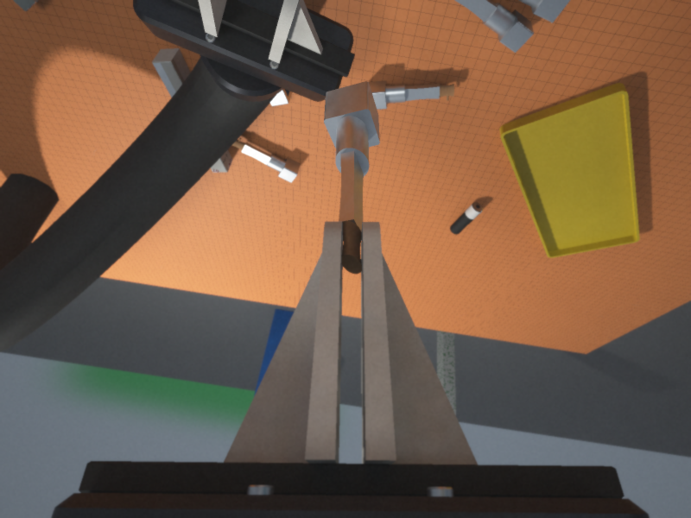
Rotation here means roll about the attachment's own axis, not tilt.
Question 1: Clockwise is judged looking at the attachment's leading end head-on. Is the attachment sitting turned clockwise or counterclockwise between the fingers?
clockwise
